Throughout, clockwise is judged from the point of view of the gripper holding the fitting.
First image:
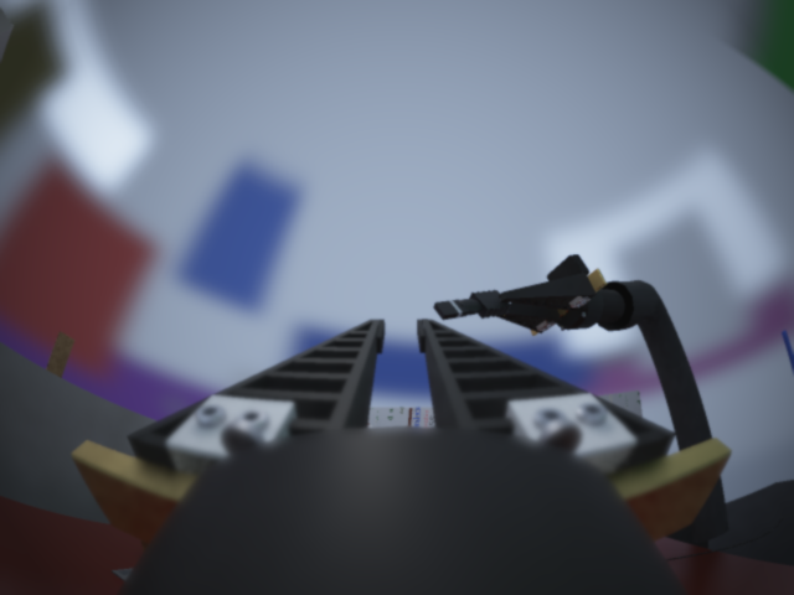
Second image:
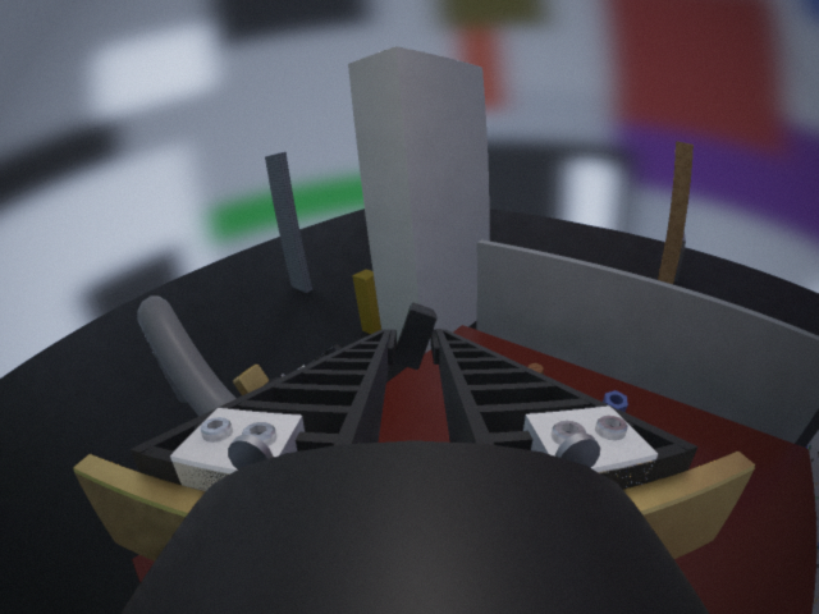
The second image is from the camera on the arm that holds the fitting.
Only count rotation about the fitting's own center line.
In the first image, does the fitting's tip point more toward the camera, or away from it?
Toward

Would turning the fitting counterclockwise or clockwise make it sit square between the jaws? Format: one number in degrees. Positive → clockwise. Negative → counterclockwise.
-19
